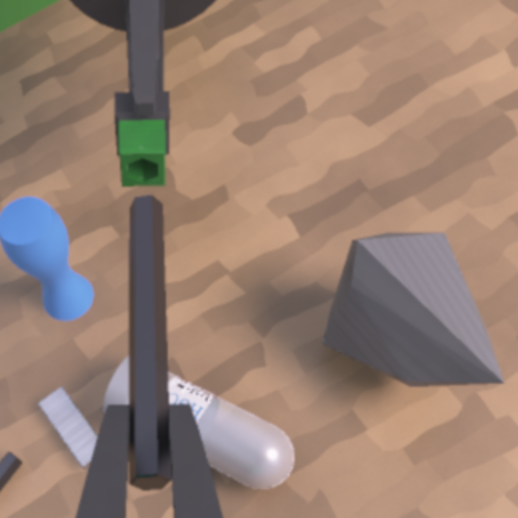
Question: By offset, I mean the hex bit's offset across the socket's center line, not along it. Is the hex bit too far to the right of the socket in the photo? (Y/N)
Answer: Y
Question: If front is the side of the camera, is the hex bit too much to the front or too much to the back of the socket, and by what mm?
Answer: Too much to the back, 1 mm.
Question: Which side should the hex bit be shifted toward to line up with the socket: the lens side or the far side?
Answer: the lens side
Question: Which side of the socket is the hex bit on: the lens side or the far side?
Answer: the far side
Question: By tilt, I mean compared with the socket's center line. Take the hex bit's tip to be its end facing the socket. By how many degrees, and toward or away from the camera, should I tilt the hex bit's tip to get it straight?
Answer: 3 degrees, toward the camera.
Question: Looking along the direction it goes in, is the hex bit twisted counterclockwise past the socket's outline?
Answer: No.
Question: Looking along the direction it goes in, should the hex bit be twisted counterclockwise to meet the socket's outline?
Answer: Yes.
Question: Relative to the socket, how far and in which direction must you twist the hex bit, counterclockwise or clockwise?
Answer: Twist it 21° counterclockwise.
